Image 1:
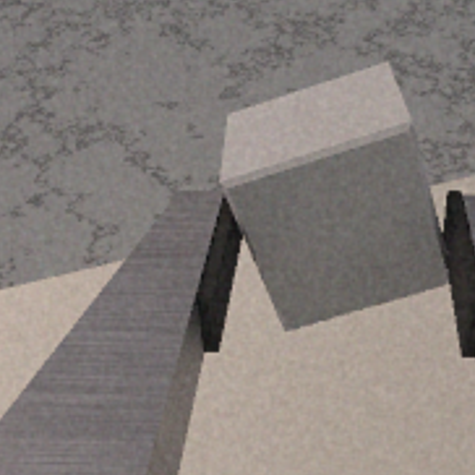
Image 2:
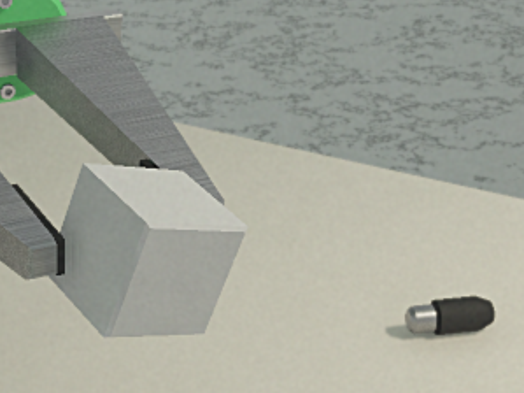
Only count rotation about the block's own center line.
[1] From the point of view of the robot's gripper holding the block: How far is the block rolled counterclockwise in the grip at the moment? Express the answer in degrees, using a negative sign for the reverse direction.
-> 17.8
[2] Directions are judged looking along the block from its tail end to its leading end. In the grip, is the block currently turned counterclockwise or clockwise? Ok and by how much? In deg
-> counterclockwise, 17.8°
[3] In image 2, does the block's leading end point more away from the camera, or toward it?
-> toward
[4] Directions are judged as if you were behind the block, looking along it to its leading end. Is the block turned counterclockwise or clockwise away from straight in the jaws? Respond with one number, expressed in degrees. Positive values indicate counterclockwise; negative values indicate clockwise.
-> 17.8
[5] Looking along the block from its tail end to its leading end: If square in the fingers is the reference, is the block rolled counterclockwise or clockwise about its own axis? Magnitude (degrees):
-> counterclockwise, 17.8°
